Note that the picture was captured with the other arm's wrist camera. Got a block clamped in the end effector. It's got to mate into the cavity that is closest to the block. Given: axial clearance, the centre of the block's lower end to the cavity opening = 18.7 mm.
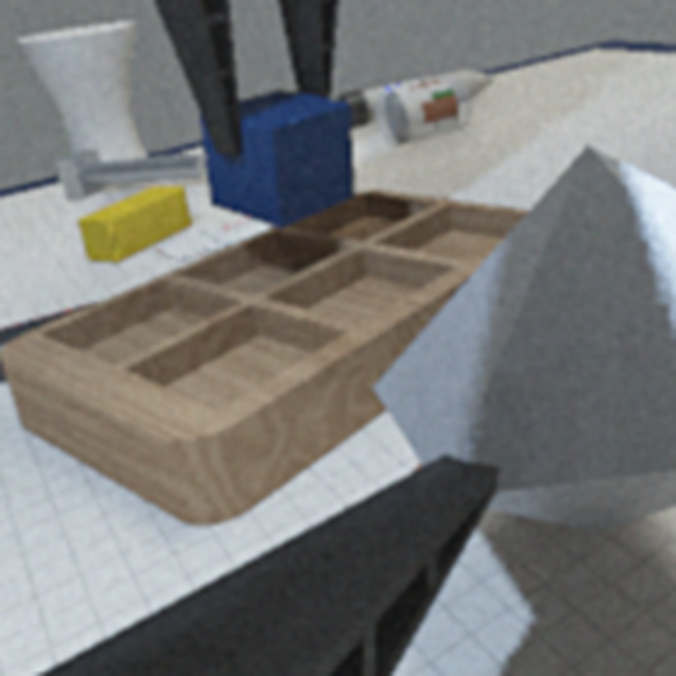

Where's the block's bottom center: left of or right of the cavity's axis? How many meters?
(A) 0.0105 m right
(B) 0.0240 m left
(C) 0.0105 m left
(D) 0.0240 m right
A
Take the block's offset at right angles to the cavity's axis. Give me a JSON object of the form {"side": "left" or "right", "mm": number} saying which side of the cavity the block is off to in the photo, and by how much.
{"side": "right", "mm": 10.5}
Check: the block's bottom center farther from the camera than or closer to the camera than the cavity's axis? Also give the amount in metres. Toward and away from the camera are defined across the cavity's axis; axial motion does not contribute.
Hard to tell from this view: somewhere between 0.0010 m closer and 0.0150 m farther. I'd look again from closer, or from another side.
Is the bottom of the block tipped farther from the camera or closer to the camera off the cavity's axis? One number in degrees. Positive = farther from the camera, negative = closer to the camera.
5
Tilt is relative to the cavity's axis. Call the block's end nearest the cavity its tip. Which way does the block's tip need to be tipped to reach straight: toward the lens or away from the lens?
Toward the lens, by 5°.
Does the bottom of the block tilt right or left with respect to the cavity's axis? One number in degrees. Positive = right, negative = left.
-5
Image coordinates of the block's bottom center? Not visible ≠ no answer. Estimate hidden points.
(284, 201)
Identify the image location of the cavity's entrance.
(265, 260)
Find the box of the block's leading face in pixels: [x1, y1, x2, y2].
[212, 177, 354, 229]
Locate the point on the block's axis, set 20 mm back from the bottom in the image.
(279, 150)
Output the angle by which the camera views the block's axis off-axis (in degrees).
69
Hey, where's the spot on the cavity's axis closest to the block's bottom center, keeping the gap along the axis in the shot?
(256, 211)
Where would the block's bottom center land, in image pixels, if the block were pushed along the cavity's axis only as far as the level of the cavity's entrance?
(293, 248)
